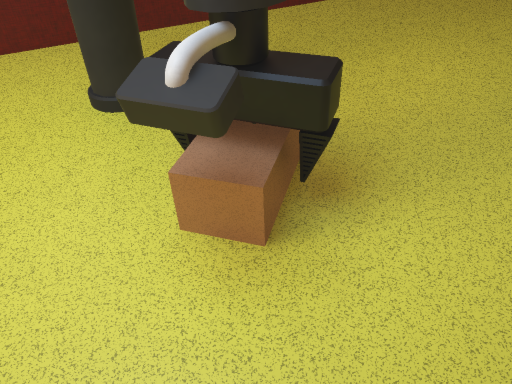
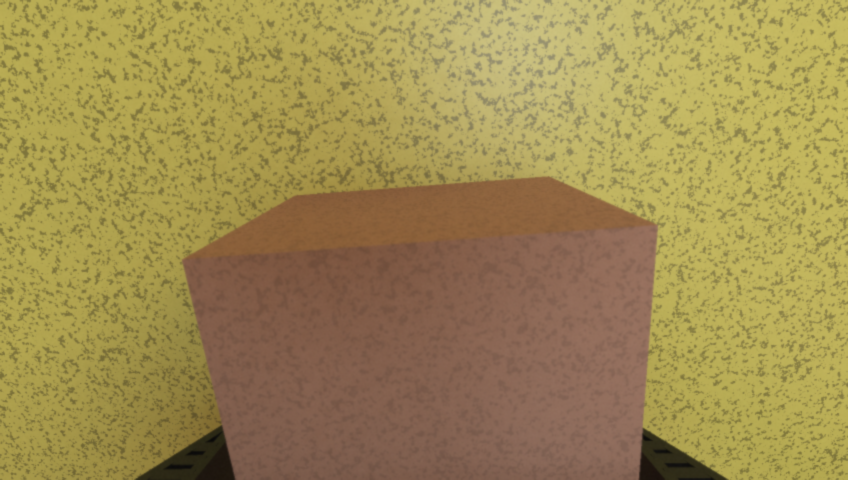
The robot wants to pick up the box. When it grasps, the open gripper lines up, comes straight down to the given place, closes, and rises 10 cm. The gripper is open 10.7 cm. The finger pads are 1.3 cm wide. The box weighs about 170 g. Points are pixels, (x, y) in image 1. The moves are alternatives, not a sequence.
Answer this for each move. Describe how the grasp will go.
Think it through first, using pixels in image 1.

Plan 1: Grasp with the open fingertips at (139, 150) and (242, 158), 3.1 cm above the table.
Way in: a finger hits the box at (239, 133).
Answer: A finger hits the box on the way in.

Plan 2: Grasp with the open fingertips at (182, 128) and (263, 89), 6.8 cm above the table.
Way in: clear.
Between the pads: nothing. They close 0.4 cm short of it.
Answer: The fingers miss it, and close on air.

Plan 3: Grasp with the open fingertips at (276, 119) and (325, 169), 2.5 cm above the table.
Way in: clear.
The fingers overlap it by 3.9 cm from their tips.
They meet a corner or a slope.
That's too steep for friction to hold.
Answer: It slips out as the fingers close.

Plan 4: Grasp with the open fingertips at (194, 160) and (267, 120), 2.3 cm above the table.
Way in: clear.
The fingers overlap it by 4.0 cm from their tips.
They meet a corner or a slope.
That's too steep for friction to hold.
Answer: It slips out as the fingers close.

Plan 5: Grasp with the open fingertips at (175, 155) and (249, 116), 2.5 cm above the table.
Way in: clear.
The fingers overlap it by 3.8 cm from their tips.
They meet a corner or a slope.
That's too steep for friction to hold.
Answer: It slips out as the fingers close.

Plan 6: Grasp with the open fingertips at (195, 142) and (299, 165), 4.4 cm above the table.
Way in: clear.
The fingers overlap it by 2.0 cm from their tips.
Width at the pads: 8.1 cm
Once gripped, the pads press on it about 5° from head-on.
Weight: about 170 g
Center of mass: (244, 163), 0.1 cm horizontally from the middle of where it's gripped
The pads can hold that.
Answer: It's held firmly, and lifts cleanly.

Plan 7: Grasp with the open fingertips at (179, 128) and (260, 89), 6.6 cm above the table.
Way in: clear.
Between the pads: nothing. They close 0.2 cm short of it.
Answer: The fingers miss it, and close on air.

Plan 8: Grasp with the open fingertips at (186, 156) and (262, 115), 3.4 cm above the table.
Way in: clear.
The fingers overlap it by 3.0 cm from their tips.
They meet a corner or a slope.
That's too steep for friction to hold.
Answer: It slips out as the fingers close.
